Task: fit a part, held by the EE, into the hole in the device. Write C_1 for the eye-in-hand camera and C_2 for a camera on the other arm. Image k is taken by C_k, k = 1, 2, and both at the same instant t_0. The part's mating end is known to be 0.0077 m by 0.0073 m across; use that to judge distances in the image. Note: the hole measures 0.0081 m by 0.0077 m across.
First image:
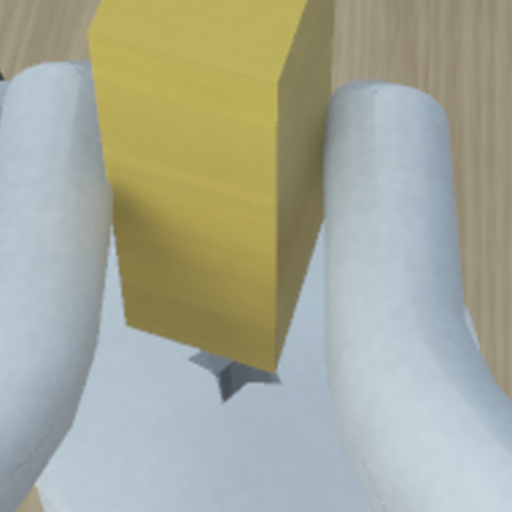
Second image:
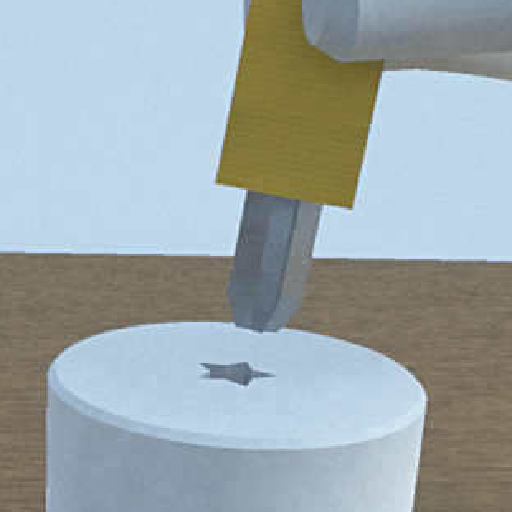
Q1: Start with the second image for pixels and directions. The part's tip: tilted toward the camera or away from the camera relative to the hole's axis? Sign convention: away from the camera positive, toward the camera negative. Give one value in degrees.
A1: -6

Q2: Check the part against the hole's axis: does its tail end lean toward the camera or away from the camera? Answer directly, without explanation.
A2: away
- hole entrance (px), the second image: x=233, y=372
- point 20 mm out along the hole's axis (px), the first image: x=218, y=207
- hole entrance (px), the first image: x=238, y=357
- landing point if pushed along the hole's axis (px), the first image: x=234, y=376
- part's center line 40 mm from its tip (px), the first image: x=220, y=70

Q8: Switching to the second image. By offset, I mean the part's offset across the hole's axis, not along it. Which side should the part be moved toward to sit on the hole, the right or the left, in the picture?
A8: left

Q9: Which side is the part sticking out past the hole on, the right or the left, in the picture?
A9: right
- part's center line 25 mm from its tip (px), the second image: x=308, y=64

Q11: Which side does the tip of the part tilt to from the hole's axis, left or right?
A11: left

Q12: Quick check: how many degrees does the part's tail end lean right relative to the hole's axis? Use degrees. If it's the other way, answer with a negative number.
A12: 7
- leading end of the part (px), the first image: x=229, y=344

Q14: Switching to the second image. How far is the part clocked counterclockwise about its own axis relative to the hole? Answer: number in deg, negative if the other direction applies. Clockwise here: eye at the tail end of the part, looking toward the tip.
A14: -1
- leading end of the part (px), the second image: x=254, y=328
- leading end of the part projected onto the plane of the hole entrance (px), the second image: x=250, y=373
